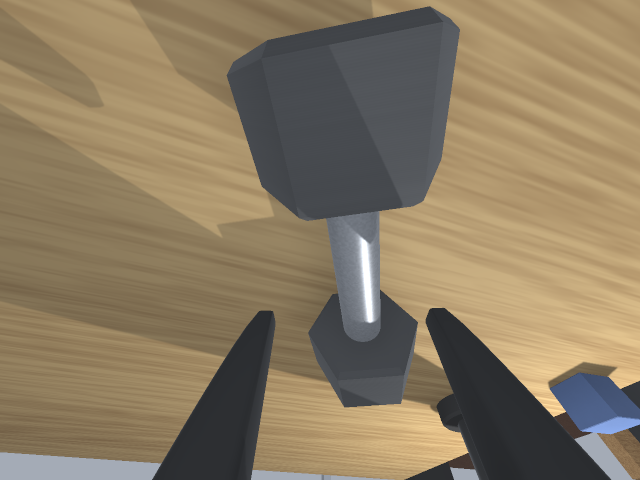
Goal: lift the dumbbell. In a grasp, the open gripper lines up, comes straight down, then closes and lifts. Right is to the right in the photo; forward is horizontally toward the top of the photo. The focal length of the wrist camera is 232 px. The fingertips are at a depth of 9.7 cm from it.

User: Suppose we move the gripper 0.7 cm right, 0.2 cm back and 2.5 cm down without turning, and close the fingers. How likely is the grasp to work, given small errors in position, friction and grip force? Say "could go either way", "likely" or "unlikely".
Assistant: unlikely

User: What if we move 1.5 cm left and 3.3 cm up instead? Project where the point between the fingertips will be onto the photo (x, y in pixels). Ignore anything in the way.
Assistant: [314, 408]

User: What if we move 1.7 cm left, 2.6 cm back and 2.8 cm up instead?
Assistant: [310, 419]

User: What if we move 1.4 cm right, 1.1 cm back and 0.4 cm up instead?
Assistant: [381, 339]

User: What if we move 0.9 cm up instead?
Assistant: [353, 335]
